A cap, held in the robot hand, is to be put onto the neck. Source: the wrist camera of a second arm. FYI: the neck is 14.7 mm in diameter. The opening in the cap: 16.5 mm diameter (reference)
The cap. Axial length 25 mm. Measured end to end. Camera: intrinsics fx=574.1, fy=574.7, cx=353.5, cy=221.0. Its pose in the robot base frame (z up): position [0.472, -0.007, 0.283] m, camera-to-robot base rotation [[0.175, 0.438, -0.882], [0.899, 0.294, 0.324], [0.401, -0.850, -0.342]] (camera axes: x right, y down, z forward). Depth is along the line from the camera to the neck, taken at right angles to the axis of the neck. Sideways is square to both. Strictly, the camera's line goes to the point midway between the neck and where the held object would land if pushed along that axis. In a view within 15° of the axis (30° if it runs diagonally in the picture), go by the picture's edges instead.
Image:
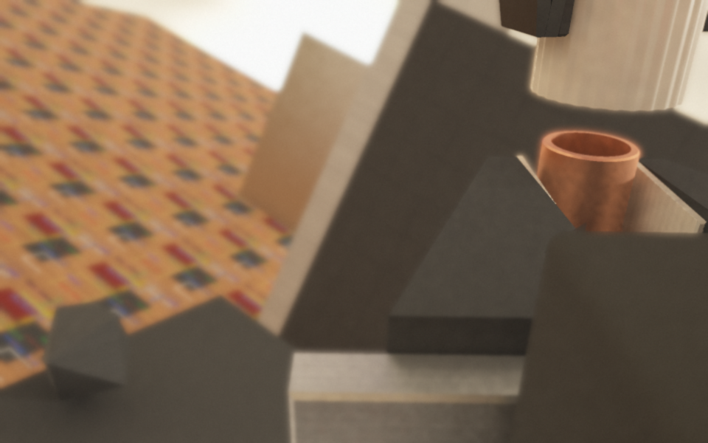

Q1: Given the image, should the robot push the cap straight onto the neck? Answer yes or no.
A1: Yes. It's lined up and straight, so slide it straight on.
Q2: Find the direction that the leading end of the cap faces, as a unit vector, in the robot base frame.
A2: [0.02, 0.40, -0.92]
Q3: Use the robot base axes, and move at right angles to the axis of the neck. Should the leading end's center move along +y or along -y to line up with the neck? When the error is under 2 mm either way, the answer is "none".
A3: none
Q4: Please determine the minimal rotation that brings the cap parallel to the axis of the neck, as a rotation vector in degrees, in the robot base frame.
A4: [0, 1, 0]
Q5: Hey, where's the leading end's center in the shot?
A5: (603, 93)
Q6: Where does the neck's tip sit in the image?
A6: (590, 143)
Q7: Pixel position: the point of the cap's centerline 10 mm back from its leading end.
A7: (617, 24)
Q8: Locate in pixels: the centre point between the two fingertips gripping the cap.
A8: (614, 29)
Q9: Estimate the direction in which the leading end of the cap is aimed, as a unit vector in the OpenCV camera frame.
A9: [-0.01, 0.90, 0.43]
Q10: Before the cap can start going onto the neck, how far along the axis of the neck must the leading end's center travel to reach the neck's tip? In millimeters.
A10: 8.0 mm
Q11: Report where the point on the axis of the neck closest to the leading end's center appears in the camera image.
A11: (600, 93)
